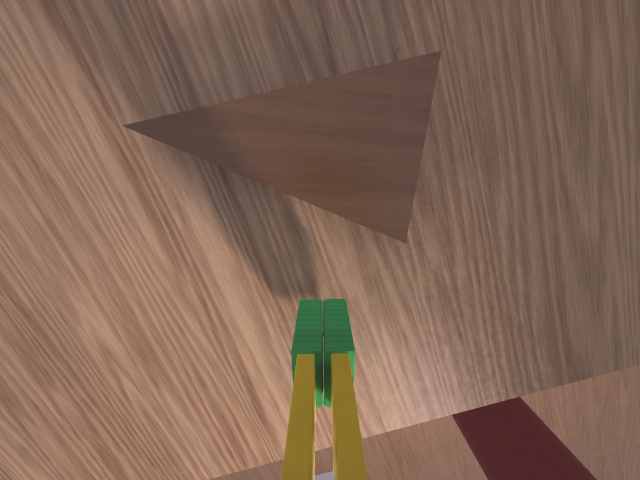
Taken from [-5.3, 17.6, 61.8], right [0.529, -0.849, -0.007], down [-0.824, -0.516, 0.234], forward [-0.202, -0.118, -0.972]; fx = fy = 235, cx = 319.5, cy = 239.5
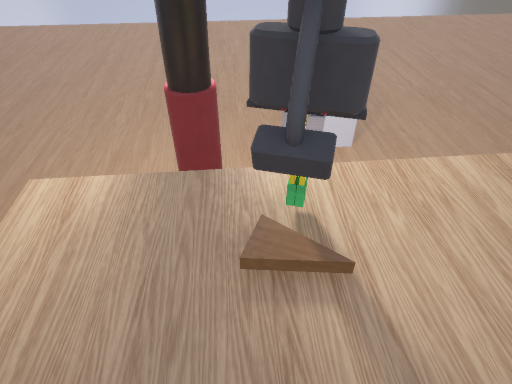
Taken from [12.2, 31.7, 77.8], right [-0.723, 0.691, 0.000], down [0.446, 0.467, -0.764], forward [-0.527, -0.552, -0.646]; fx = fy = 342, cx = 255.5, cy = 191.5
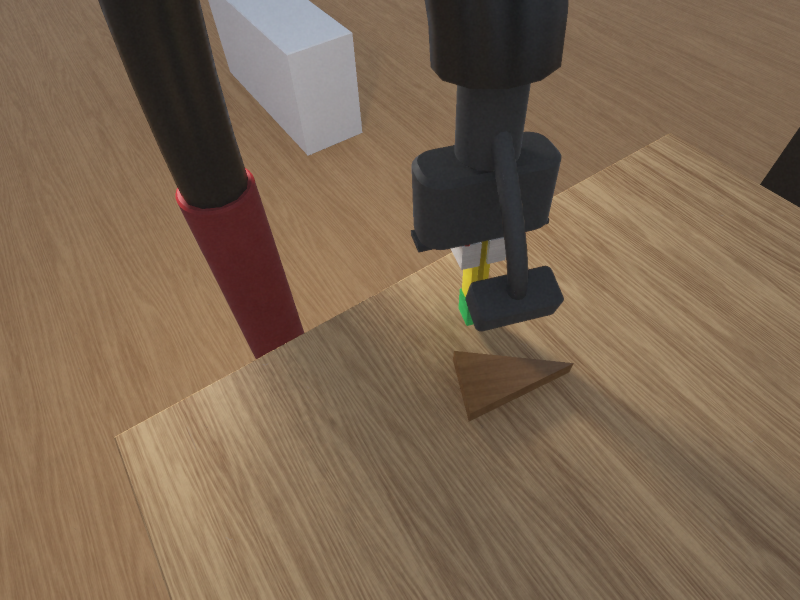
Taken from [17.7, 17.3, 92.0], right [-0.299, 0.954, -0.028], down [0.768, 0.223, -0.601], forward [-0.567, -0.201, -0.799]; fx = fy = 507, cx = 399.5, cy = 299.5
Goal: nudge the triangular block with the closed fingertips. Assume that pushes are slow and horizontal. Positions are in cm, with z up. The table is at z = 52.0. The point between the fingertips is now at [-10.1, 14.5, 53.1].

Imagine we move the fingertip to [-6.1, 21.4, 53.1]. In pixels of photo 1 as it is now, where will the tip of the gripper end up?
[216, 140]

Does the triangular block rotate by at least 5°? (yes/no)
yes

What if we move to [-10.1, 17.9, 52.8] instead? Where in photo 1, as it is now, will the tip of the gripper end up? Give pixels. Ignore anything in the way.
[253, 280]

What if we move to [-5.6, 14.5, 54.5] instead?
[397, 243]

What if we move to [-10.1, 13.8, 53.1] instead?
[337, 331]
